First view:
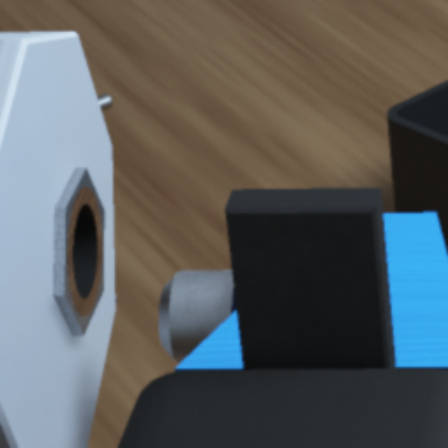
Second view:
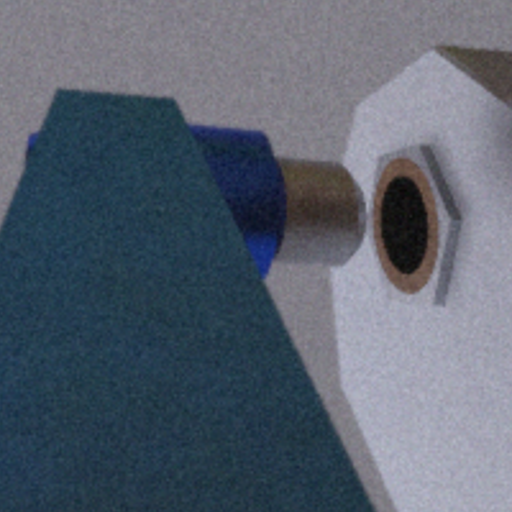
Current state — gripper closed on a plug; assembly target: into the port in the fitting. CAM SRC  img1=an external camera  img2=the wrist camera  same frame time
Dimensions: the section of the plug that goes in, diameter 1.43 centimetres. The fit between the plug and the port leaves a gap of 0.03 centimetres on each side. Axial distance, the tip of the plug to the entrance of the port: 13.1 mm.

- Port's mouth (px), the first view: (85, 251)
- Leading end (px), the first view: (165, 317)
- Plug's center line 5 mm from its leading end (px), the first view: (197, 316)
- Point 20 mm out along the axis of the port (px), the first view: (209, 249)
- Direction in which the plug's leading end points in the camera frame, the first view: [-1.00, 0.03, 0.05]
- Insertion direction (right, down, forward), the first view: [-1.00, 0.02, 0.06]
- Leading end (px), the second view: (351, 215)
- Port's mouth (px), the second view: (403, 223)
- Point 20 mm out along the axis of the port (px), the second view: (279, 214)
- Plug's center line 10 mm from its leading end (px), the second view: (282, 209)
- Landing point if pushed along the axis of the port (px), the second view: (439, 222)
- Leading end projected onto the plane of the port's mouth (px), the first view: (83, 318)
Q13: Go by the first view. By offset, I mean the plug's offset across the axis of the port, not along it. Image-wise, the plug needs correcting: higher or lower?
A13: Higher
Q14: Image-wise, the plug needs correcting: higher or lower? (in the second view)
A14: Lower
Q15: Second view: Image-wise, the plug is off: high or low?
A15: High
